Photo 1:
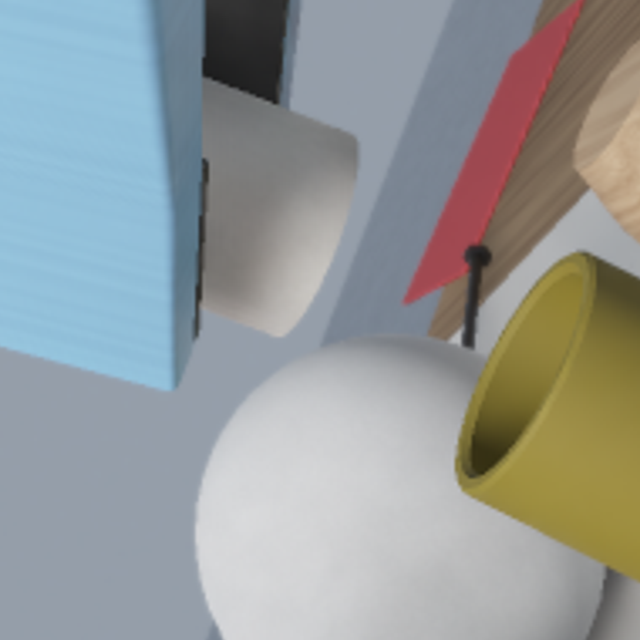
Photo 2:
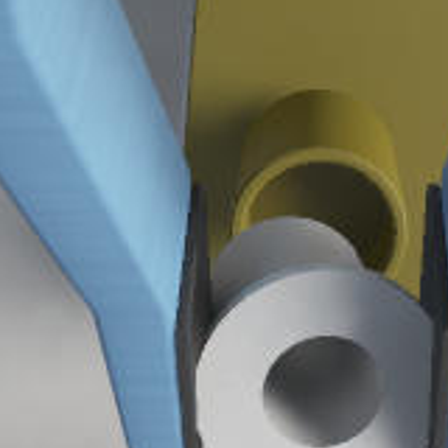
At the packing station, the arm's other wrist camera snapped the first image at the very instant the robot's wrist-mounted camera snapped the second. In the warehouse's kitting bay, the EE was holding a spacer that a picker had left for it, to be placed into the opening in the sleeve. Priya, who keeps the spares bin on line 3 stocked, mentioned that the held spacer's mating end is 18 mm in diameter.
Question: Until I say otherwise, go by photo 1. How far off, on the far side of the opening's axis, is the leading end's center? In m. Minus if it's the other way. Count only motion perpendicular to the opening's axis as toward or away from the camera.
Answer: 0.003

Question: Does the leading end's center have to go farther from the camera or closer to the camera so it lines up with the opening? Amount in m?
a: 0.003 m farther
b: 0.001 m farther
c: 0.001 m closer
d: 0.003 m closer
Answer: d

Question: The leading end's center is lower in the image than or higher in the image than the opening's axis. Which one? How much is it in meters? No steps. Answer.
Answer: 0.002 m higher

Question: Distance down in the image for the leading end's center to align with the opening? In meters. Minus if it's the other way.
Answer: 0.002

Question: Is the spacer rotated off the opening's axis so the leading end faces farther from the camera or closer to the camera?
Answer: Farther

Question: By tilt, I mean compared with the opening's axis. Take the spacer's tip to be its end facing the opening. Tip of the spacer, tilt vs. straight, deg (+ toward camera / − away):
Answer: -6°

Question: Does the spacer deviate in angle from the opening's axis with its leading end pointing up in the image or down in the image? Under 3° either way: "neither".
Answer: Up

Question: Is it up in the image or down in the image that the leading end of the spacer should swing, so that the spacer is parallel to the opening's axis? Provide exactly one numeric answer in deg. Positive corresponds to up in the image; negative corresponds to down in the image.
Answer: -6
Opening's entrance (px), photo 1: (519, 369)
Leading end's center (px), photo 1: (312, 234)
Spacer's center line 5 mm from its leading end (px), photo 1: (257, 213)
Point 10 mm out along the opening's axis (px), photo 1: (409, 313)
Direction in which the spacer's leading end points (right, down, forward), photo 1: [0.93, 0.35, 0.09]
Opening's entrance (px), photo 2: (318, 235)
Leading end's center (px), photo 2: (286, 294)
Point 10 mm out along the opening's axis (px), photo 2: (318, 262)
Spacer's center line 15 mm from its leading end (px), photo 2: (306, 347)
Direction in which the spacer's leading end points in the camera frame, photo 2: [-0.15, -0.38, 0.91]
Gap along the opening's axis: 0.020 m
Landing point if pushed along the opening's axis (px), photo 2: (289, 238)
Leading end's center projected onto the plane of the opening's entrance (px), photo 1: (523, 341)
